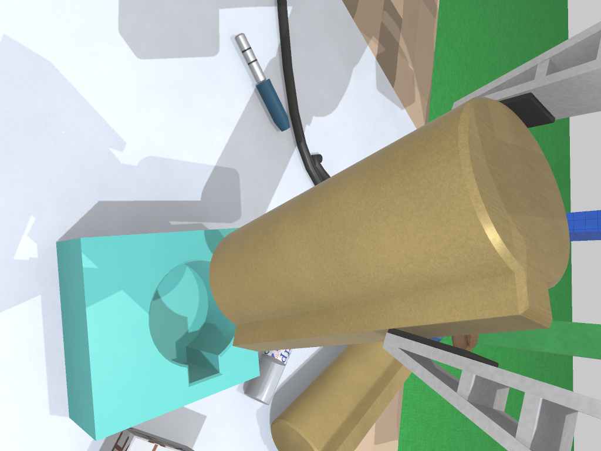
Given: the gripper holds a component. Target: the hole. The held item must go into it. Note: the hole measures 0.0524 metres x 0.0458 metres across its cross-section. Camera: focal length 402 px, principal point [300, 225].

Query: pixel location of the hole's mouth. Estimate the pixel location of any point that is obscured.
[200, 311]
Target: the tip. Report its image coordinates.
[256, 278]
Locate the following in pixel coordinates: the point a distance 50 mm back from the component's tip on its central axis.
[342, 248]
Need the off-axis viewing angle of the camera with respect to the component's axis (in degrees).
33.0 degrees
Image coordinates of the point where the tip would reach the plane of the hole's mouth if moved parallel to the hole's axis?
[208, 276]
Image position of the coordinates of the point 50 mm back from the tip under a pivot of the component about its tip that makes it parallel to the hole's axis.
[358, 281]
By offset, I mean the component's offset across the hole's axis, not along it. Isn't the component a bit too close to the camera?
No
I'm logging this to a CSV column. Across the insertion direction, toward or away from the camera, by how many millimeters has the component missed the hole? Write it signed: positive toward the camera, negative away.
-1.6
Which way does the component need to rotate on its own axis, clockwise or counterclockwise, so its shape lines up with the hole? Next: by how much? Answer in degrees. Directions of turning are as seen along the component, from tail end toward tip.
counterclockwise, 25.0 degrees
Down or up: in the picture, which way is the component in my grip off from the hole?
up
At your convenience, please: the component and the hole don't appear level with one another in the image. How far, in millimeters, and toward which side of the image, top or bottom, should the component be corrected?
Toward the bottom, 15.7 mm
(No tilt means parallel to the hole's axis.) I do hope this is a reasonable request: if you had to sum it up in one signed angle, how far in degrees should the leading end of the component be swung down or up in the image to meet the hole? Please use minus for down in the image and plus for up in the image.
+10.4°
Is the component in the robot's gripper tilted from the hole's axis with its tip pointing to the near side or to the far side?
far side
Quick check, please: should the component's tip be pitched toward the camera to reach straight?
Yes
